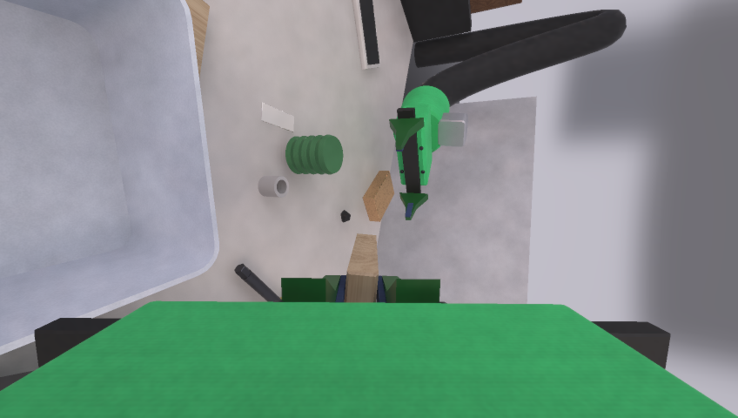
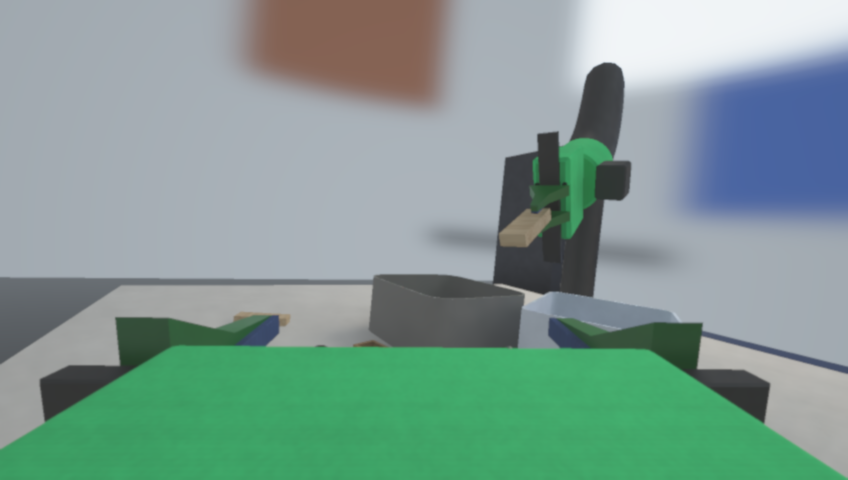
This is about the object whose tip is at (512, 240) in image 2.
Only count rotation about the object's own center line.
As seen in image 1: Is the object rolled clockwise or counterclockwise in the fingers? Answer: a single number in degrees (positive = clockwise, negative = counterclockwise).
4

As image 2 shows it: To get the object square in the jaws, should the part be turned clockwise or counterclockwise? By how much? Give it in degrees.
Clockwise, 4°

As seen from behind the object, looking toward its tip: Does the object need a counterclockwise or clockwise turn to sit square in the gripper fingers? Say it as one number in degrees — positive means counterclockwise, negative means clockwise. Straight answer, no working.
4
